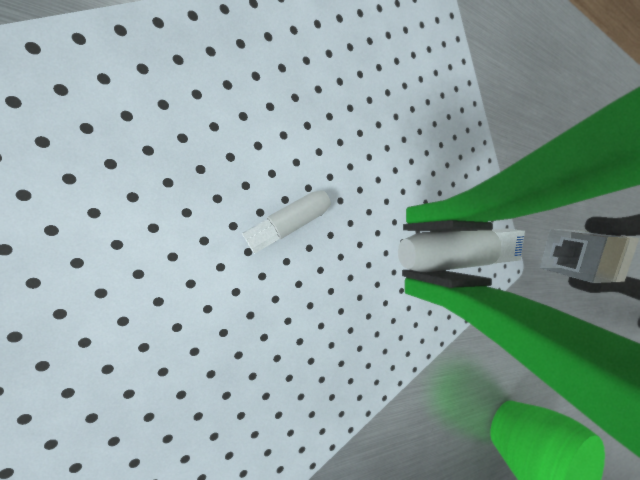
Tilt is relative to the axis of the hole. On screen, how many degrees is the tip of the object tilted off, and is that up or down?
5°, up
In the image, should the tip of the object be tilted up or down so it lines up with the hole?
down
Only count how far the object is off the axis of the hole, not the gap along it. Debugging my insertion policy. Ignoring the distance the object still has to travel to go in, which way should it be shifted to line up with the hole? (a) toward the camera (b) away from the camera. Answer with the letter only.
b
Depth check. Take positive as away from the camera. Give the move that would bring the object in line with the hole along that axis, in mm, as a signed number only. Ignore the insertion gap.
+2.1
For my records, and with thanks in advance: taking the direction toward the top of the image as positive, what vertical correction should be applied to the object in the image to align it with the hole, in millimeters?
-3.8 mm
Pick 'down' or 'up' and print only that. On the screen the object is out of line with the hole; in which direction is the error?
up
